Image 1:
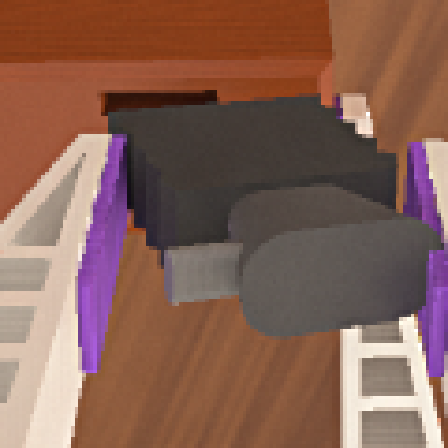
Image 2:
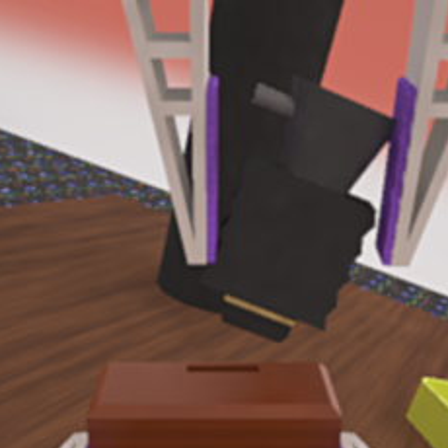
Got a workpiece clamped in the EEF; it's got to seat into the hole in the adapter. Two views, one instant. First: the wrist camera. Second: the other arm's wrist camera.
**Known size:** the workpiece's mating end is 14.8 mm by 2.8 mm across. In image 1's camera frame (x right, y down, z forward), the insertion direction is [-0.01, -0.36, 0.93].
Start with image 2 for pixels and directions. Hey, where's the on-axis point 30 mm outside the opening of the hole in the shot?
(223, 224)

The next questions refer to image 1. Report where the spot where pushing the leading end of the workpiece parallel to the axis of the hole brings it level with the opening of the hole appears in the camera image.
(203, 100)

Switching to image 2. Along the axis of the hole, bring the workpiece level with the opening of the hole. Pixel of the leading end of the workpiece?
(249, 368)

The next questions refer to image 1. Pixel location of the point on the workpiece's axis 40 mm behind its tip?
(320, 251)

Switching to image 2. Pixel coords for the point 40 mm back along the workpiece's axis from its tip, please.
(333, 134)

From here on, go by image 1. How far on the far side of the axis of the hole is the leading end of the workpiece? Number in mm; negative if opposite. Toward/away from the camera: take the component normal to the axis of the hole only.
-1.6

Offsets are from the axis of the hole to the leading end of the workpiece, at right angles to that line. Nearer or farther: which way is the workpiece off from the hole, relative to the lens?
Nearer

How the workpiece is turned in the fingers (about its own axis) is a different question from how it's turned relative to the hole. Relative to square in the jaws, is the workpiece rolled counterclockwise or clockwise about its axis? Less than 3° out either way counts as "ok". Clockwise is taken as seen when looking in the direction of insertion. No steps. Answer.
ok

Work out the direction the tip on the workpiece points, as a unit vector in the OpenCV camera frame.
[-0.36, -0.33, 0.87]

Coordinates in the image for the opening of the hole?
(158, 103)

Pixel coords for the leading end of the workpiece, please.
(199, 123)

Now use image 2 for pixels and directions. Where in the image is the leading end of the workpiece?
(250, 330)

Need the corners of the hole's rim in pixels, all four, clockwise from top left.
(187, 365), (258, 365), (259, 371), (187, 371)

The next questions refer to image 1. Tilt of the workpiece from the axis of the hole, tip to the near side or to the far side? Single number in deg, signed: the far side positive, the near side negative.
+5.3

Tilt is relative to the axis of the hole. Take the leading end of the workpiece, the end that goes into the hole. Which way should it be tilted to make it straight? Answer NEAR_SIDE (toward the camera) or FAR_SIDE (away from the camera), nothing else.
NEAR_SIDE

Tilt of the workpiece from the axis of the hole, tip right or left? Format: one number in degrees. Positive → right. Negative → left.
-20.0

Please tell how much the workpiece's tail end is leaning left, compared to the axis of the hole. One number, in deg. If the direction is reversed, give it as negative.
-20.0

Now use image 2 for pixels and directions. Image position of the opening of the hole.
(222, 368)

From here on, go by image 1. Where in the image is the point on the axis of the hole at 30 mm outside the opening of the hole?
(135, 194)
